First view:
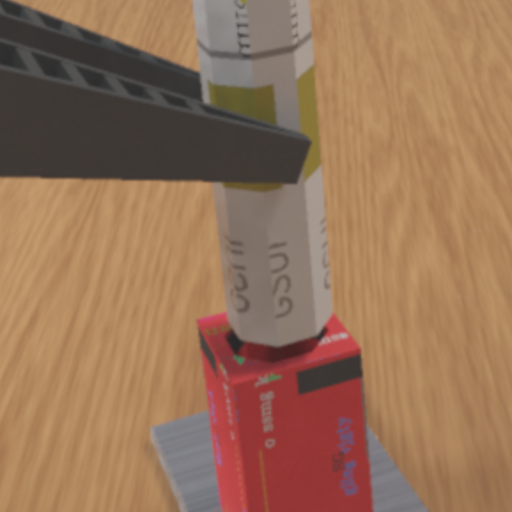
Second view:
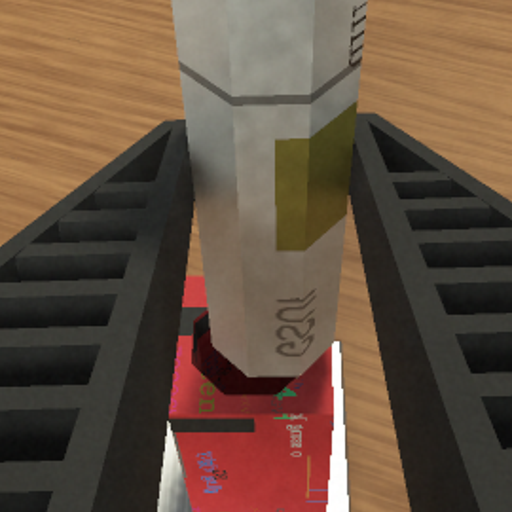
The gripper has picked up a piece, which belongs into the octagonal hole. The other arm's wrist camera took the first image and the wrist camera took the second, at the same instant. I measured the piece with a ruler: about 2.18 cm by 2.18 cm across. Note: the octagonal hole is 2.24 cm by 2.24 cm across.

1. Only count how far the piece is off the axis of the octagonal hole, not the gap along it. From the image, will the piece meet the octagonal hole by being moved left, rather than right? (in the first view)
Yes

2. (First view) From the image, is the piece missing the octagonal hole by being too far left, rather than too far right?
No

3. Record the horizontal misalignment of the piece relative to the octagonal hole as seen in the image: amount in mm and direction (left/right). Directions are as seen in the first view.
1 mm right

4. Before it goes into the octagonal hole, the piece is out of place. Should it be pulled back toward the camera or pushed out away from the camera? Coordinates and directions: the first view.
Pushed out

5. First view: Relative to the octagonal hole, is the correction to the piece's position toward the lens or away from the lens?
Away from the lens
